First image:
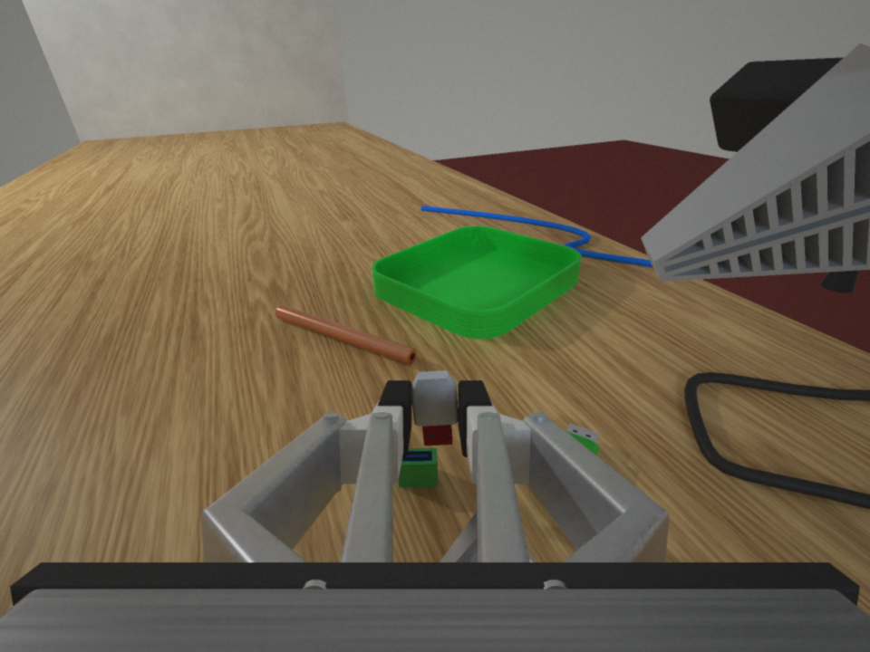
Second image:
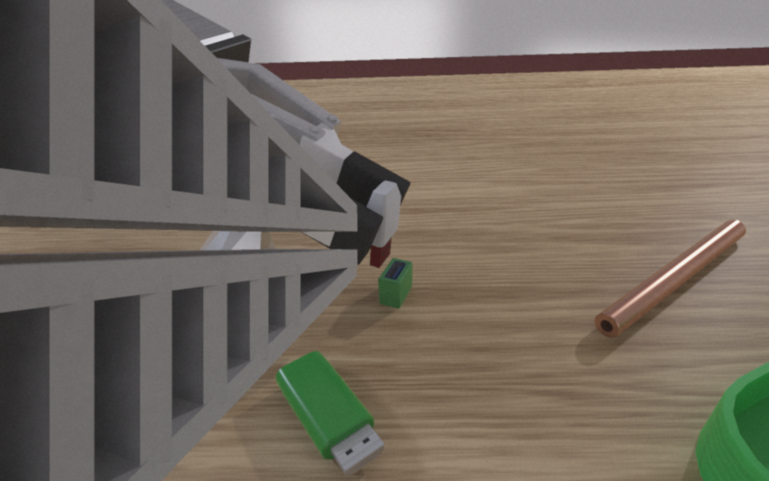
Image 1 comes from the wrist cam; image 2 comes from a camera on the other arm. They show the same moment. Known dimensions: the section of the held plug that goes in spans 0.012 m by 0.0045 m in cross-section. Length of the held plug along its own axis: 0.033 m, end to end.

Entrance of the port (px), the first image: (417, 456)
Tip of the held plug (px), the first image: (438, 442)
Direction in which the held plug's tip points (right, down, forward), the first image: [0.07, 0.89, 0.45]
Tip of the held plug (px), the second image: (380, 259)
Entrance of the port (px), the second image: (395, 270)
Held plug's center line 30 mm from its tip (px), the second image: (384, 195)
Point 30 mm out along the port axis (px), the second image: (394, 211)
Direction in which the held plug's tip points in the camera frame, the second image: [-0.06, 0.84, 0.54]
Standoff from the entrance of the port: 11 mm
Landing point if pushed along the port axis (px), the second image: (381, 281)
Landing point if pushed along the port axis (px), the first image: (439, 461)
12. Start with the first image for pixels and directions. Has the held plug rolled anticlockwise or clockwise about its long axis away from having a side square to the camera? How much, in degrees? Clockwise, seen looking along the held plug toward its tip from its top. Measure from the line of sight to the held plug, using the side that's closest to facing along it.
Clockwise, 3°
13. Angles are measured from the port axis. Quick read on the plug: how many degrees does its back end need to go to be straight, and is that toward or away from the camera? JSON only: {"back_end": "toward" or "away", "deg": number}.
{"back_end": "toward", "deg": 5}
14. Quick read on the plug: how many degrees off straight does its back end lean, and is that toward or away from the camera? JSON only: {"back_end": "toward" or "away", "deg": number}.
{"back_end": "away", "deg": 5}
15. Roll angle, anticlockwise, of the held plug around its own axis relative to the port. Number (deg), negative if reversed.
0
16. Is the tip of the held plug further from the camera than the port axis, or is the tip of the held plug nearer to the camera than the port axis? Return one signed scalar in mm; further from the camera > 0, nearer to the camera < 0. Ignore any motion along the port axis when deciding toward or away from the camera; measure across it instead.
-3
